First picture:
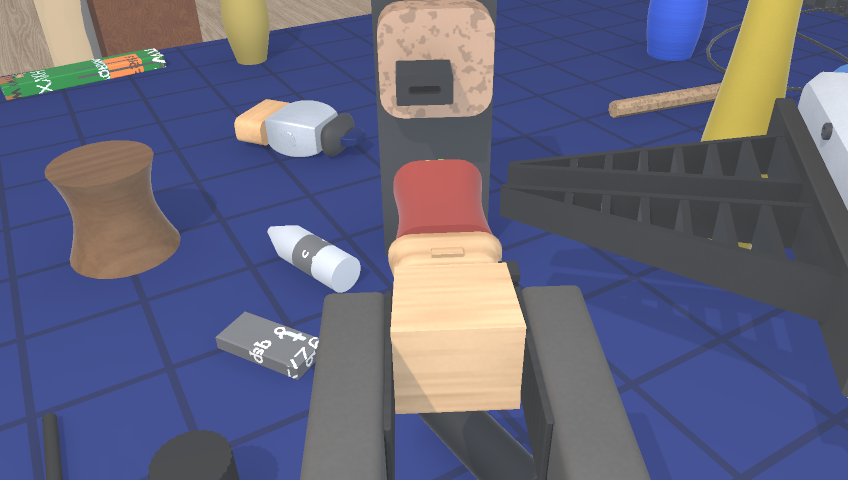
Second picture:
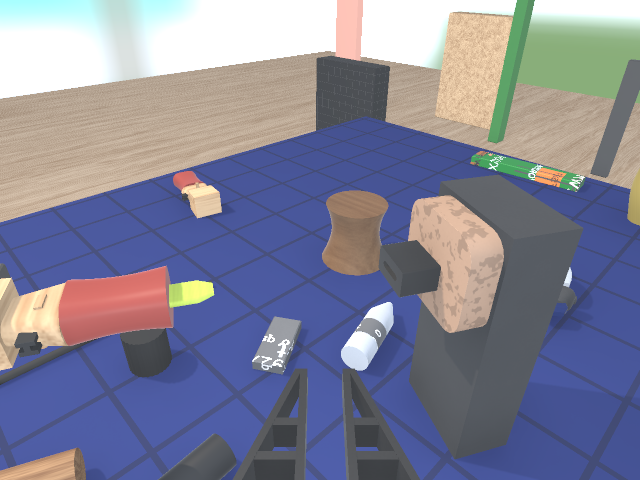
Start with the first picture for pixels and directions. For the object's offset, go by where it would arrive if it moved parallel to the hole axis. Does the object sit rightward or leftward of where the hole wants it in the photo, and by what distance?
Rightward, 0.7 mm
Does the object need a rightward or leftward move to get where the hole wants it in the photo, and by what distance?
Leftward, 0.7 mm
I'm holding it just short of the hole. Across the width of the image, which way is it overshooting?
To the right.
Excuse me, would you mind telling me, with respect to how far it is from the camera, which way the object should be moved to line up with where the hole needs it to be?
Farther from the camera
